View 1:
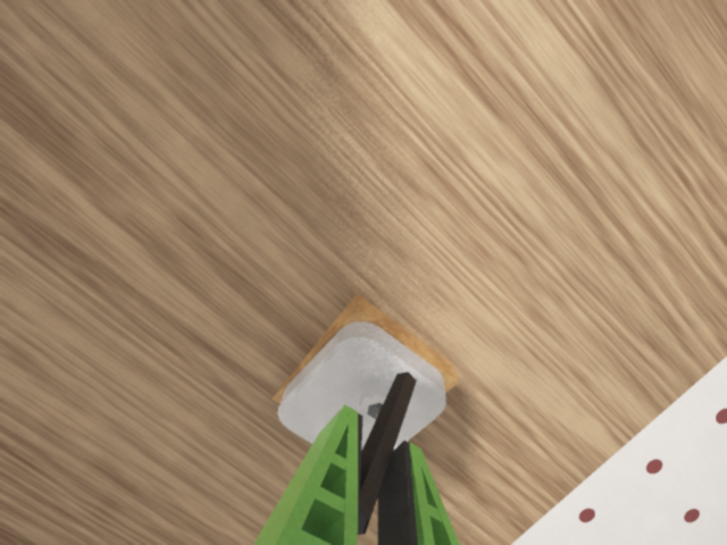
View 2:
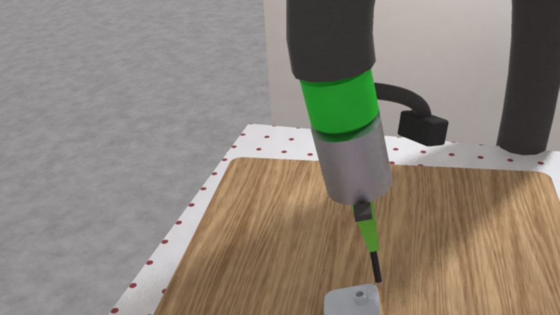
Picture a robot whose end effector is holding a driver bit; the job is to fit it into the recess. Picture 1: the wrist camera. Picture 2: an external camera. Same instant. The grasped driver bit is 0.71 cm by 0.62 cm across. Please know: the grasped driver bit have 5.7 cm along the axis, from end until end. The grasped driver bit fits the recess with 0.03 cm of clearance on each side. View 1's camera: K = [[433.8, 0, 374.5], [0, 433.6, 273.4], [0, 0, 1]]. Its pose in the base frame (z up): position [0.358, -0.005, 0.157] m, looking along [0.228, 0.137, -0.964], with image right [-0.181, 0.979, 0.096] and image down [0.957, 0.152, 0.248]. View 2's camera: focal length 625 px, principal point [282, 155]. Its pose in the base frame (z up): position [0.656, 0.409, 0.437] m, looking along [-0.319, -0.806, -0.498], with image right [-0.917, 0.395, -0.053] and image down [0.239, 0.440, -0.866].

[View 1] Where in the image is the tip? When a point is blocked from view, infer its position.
[405, 381]

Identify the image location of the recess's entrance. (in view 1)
[378, 411]

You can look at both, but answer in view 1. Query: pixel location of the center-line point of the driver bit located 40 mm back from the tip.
[373, 462]

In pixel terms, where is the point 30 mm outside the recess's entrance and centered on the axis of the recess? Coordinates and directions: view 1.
[371, 491]

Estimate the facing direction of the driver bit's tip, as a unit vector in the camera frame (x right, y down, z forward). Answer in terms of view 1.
[0.24, -0.19, 0.95]

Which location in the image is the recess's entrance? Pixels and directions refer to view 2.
[359, 294]

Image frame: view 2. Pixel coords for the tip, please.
[378, 281]

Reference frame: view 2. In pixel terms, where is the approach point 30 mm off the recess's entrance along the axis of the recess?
[351, 270]

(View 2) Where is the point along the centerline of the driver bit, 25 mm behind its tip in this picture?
[374, 256]

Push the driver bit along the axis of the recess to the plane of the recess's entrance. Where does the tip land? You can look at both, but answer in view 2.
[380, 286]

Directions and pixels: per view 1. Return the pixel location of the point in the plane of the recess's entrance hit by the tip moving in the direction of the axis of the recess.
[405, 368]

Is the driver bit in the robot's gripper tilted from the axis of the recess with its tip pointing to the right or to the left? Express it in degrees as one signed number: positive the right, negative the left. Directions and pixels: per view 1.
10

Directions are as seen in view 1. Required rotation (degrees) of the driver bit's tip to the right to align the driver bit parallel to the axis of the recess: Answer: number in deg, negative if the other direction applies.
-10

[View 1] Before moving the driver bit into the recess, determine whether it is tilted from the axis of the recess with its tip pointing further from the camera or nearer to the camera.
further

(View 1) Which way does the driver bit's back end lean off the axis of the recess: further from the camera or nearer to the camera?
nearer

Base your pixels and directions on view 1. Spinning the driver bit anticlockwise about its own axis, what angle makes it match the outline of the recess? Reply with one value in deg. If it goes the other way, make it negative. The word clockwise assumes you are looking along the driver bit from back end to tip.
3

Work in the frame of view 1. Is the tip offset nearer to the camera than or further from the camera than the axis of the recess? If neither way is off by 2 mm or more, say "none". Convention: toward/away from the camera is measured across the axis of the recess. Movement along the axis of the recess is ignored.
nearer

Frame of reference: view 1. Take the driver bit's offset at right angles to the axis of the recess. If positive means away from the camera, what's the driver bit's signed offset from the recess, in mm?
-19 mm

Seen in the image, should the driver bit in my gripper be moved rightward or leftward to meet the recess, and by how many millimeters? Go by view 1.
Leftward, 8 mm

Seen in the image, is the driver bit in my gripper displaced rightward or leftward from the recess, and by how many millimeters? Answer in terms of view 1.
Rightward, 8 mm

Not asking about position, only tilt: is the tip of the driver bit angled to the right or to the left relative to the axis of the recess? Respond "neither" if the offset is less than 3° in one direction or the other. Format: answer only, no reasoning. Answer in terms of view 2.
left

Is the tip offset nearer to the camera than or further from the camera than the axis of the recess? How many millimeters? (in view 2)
further, 1 mm
